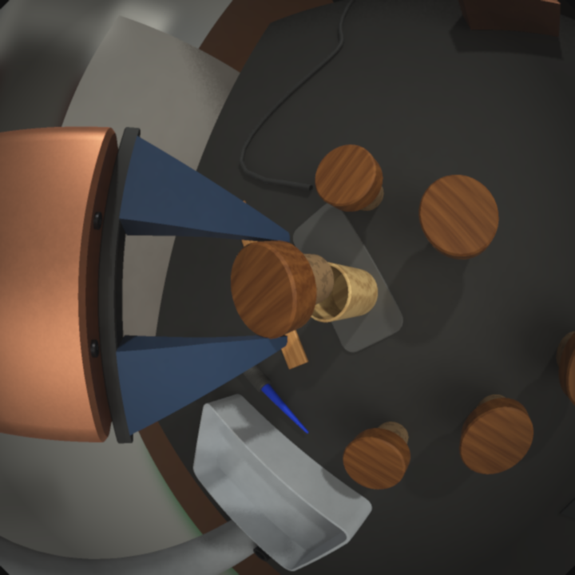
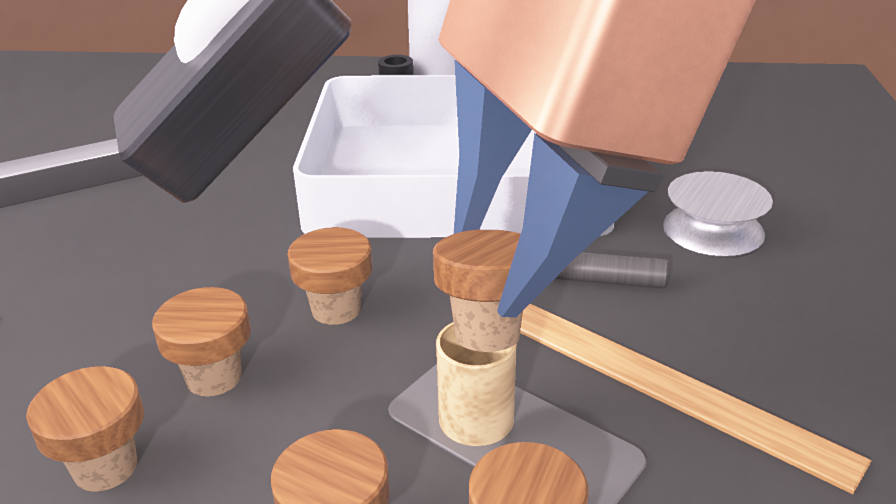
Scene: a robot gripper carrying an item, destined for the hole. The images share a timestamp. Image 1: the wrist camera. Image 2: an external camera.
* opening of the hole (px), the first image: (323, 292)
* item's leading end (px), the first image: (313, 278)
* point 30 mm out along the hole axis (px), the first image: (285, 291)
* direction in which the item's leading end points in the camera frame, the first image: [0.68, -0.17, 0.71]
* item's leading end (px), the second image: (487, 336)
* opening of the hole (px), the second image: (476, 341)
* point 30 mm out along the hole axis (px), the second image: (476, 276)
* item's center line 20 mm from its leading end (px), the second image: (487, 287)
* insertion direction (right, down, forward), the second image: [0.02, 0.84, 0.55]
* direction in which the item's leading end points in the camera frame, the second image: [0.02, 0.93, 0.37]
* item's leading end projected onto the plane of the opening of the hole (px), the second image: (487, 350)
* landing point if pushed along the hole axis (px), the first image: (320, 279)
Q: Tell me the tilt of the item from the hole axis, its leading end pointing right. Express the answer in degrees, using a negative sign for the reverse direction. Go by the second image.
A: 0.6
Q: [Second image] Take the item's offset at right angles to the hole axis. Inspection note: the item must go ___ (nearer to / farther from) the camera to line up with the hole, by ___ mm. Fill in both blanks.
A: Farther from, 5.4 mm
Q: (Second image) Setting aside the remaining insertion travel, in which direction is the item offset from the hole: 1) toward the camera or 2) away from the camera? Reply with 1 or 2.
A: 1
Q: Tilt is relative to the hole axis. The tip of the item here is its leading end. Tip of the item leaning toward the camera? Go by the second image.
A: Yes
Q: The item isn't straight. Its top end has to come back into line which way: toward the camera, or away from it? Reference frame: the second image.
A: toward
